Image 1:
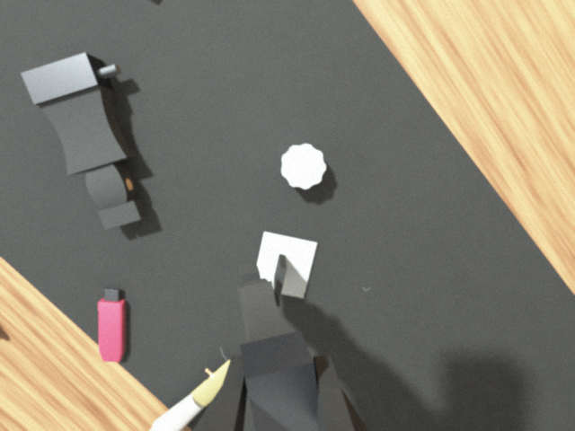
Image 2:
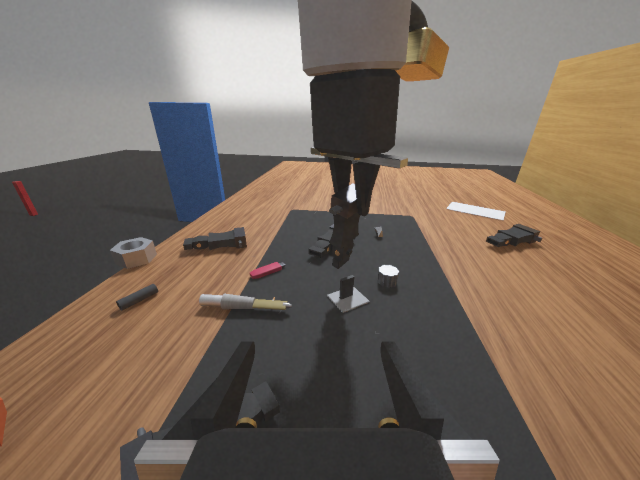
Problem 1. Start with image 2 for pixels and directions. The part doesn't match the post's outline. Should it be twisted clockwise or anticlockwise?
clockwise
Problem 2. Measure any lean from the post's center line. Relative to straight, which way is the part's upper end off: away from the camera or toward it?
Its upper end is off toward the camera.
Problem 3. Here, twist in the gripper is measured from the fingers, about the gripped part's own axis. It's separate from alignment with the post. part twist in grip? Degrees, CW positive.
-8°
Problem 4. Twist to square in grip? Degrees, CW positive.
+8°
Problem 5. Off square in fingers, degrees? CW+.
-8°
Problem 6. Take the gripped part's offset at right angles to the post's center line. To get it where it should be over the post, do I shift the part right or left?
right
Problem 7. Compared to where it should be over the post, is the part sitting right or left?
left
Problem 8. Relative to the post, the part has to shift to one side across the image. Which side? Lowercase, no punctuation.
right
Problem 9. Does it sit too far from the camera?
Yes.
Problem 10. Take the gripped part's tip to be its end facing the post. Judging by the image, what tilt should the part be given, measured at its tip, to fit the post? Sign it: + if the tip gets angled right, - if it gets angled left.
4°
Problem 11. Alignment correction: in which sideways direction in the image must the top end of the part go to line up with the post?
Left
